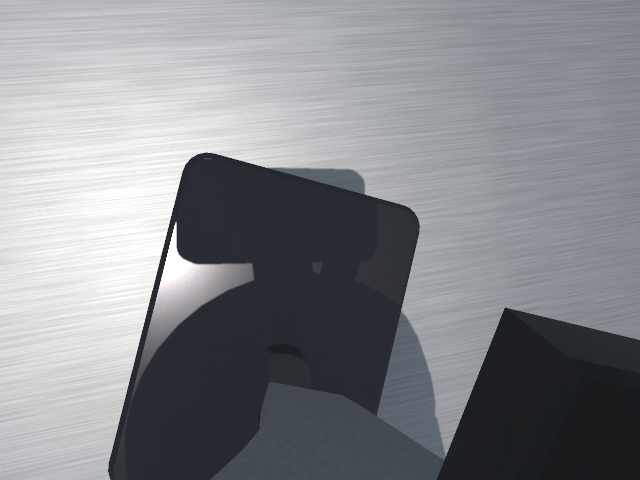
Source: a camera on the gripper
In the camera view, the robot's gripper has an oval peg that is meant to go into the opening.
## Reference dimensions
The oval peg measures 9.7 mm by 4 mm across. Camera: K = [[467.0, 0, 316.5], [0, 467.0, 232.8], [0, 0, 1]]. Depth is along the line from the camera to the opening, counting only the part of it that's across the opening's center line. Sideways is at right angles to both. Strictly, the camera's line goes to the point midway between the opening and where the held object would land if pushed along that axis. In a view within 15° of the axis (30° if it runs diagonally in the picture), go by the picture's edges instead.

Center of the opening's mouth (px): [286, 355]
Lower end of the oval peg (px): [287, 361]
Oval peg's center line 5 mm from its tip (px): [288, 373]
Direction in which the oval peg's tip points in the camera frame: [-0.12, -0.25, 0.96]
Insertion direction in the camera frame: [-0.21, -0.01, 0.98]
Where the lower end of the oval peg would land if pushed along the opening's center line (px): [283, 354]

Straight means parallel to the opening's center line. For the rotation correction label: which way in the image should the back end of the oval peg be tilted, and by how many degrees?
Right, 10°

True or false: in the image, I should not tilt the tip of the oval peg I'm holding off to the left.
False

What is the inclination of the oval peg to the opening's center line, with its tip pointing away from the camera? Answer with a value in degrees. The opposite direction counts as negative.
-10

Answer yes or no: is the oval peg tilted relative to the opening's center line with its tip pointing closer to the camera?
Yes

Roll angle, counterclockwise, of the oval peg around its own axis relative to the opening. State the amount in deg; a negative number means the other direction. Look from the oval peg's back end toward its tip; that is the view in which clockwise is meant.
0

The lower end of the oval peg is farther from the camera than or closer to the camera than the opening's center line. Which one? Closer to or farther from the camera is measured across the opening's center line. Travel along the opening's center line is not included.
Closer
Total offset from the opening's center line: 1 mm
